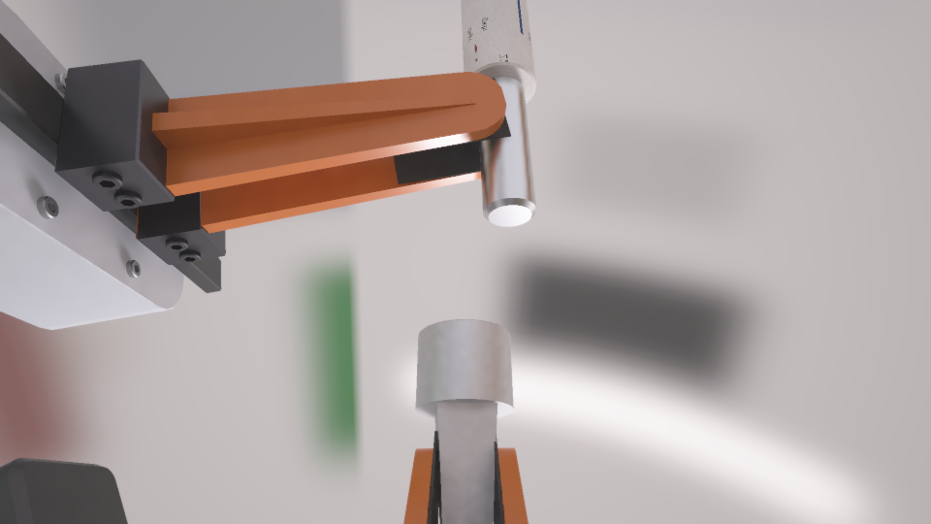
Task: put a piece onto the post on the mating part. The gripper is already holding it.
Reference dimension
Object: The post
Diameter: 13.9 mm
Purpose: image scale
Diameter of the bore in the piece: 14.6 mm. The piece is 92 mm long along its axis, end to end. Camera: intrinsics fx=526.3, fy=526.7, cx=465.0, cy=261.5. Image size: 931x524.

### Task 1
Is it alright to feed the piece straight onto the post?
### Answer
No. Swing the piece's rear end 4° away from the camera, pivoting on its leading end. Shift the piece 13.3 mm right and 9.2 mm toward the camera. Then push it straight on.
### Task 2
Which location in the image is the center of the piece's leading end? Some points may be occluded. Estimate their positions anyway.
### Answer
(464, 335)
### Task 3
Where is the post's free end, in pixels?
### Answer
(510, 216)
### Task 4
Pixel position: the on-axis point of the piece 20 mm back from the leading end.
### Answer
(464, 416)
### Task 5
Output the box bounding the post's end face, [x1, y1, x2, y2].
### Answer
[488, 205, 531, 226]
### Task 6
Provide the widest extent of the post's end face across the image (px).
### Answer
43
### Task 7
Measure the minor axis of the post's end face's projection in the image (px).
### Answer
21
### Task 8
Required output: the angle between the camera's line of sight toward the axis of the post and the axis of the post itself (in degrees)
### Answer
61
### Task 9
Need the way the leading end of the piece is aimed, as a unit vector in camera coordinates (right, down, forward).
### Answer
[-0.01, -0.88, 0.47]
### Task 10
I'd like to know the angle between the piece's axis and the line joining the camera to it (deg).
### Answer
70
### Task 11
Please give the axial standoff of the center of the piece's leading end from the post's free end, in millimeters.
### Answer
28.6
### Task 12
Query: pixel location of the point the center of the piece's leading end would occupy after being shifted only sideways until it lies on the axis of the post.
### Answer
(518, 322)
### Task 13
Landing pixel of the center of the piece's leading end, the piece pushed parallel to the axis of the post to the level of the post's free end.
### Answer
(461, 235)
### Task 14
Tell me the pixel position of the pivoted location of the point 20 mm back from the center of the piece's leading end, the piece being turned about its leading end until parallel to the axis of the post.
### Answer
(466, 417)
